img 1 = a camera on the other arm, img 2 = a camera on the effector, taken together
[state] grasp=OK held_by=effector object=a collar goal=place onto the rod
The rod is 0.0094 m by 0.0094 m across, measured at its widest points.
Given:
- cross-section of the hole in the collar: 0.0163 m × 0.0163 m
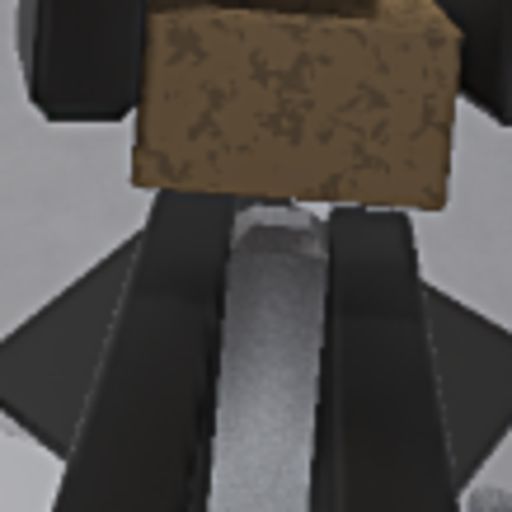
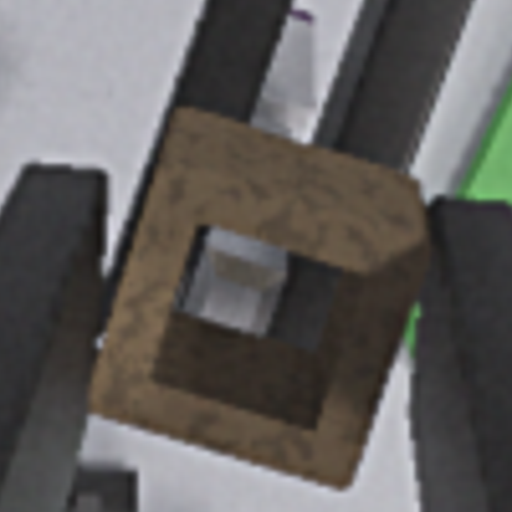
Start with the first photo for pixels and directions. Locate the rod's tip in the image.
(281, 216)

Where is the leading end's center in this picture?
(284, 157)

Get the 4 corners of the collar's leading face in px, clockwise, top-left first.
(151, 112), (410, 132), (449, 213), (128, 189)

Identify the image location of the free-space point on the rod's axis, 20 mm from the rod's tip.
(298, 17)

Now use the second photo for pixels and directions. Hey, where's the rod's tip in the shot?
(231, 306)

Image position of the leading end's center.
(262, 257)

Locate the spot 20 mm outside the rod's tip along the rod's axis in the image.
(220, 403)

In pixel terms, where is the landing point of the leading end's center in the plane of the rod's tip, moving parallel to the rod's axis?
(265, 221)

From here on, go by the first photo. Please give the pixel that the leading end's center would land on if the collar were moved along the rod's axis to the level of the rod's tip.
(276, 254)

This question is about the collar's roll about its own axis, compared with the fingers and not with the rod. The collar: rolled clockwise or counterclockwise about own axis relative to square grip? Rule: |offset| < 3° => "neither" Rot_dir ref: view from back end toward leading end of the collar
clockwise

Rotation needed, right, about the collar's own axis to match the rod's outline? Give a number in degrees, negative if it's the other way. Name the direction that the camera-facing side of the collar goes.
-3

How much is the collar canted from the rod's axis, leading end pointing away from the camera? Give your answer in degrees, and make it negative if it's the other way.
-1

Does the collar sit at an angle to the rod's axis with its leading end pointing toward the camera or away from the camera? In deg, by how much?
1° toward

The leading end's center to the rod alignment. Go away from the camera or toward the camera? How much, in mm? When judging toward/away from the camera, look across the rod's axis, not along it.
10 mm away
